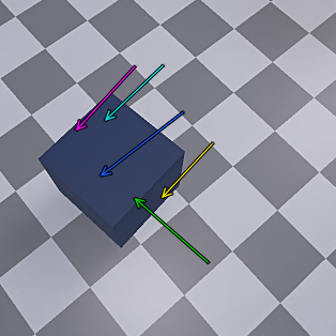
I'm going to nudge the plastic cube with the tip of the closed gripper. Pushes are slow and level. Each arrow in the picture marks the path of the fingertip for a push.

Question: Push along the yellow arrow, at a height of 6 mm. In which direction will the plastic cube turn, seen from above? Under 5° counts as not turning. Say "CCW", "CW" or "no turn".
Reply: CW
